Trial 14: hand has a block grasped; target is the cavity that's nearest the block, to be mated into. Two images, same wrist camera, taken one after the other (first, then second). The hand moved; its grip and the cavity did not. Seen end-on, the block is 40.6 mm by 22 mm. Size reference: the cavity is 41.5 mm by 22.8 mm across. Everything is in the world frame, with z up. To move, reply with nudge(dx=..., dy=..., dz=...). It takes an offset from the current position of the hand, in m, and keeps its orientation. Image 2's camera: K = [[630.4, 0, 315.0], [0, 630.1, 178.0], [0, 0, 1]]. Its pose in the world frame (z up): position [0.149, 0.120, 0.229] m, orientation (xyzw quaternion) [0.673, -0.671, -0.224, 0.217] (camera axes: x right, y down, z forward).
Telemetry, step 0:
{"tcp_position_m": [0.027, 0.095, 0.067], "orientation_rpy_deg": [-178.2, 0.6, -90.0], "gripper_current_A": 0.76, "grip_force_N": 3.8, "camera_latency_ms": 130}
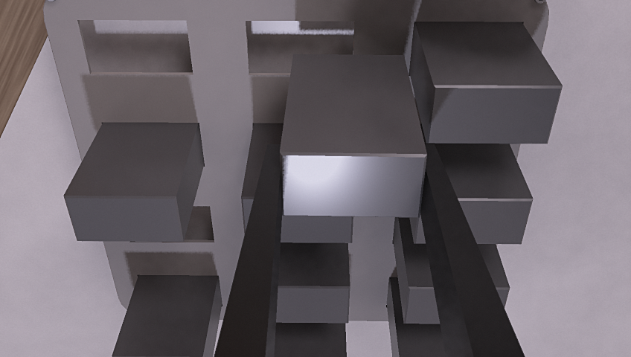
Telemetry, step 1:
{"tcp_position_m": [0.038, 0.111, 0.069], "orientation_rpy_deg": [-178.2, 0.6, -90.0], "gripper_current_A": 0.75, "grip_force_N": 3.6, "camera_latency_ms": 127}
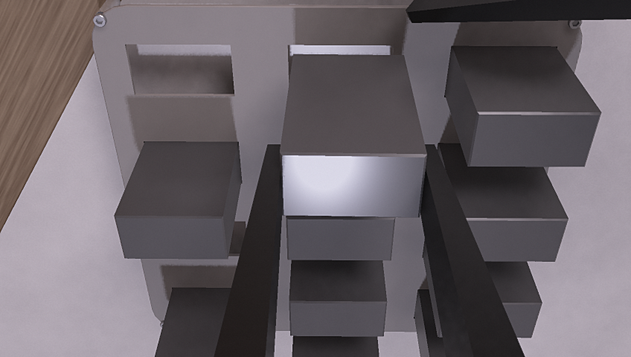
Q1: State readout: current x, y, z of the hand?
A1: [0.038, 0.111, 0.069]
